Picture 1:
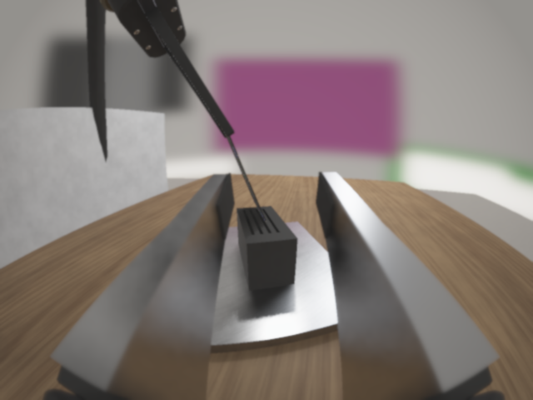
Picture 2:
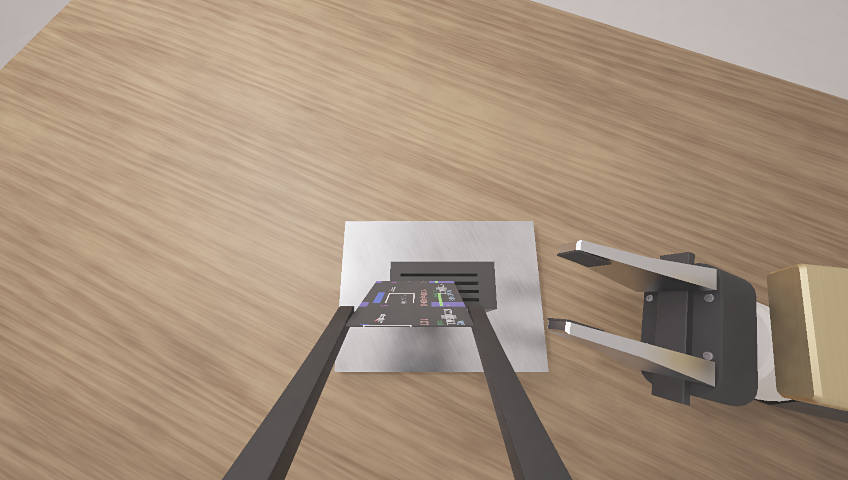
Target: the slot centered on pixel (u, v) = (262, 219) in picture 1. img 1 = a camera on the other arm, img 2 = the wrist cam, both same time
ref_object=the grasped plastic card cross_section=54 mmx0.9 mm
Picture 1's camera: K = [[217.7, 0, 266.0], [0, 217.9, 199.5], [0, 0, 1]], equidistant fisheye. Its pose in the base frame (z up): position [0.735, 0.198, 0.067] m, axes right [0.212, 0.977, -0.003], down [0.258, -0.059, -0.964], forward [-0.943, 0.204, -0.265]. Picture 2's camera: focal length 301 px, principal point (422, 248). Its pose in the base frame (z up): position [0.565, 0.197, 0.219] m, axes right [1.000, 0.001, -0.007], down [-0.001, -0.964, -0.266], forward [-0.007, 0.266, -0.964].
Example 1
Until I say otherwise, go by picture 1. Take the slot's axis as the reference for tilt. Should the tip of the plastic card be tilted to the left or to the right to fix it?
The tip should be tilted to the left.
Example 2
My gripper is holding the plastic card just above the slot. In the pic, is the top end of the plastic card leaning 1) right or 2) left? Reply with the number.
2
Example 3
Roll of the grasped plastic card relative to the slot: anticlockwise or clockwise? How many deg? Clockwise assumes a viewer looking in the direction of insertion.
0.0°
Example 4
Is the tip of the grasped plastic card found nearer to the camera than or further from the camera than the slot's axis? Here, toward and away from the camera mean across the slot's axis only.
Further
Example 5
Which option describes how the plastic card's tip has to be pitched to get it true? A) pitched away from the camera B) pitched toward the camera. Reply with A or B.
B
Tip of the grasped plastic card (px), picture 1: (259, 210)
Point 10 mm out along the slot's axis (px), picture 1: (262, 207)
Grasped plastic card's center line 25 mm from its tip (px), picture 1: (248, 184)
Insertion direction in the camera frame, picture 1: [0.00, 0.96, 0.26]
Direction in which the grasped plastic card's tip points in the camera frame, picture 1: [0.36, 0.87, 0.33]
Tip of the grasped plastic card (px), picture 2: (414, 281)
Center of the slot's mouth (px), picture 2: (439, 283)
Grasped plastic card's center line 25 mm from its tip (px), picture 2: (413, 290)
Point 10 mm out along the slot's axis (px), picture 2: (439, 280)
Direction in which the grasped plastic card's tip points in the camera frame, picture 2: [0.00, -0.11, 0.99]
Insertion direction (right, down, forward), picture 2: [0.01, 0.27, 0.96]
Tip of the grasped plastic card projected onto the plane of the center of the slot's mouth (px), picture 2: (415, 281)
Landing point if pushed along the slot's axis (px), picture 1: (259, 212)
